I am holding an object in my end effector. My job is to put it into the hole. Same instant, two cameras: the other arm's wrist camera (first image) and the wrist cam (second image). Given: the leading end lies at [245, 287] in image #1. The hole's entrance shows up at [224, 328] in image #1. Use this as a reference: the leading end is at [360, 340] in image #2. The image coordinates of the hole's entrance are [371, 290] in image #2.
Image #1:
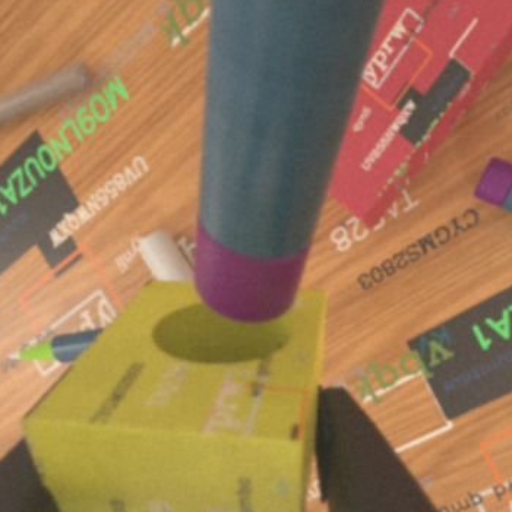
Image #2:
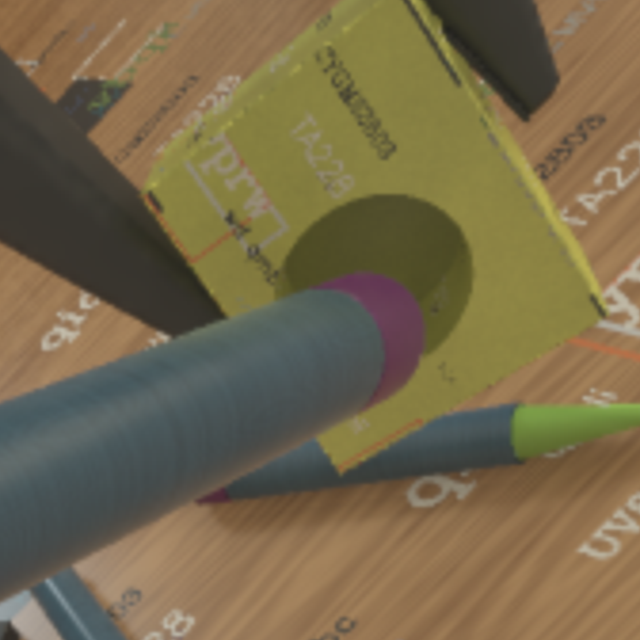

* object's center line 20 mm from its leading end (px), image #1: [265, 173]
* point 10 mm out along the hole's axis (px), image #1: [219, 268]
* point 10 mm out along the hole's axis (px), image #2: [371, 315]
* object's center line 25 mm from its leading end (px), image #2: [271, 380]
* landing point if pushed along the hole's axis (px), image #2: [360, 324]
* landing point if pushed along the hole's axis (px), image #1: [246, 321]
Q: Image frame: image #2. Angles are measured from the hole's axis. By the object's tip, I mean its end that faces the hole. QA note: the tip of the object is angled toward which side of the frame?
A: Right
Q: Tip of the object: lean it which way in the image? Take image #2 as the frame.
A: Left
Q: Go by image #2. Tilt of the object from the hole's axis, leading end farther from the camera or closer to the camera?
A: farther
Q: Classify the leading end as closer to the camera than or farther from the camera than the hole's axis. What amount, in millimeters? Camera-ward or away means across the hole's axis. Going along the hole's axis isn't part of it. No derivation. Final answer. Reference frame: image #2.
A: 4.3 mm farther
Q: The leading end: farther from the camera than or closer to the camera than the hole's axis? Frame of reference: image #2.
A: farther
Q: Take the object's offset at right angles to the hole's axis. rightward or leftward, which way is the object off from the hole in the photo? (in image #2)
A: leftward
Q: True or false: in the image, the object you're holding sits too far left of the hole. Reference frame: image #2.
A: True
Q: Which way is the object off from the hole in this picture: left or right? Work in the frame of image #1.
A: right
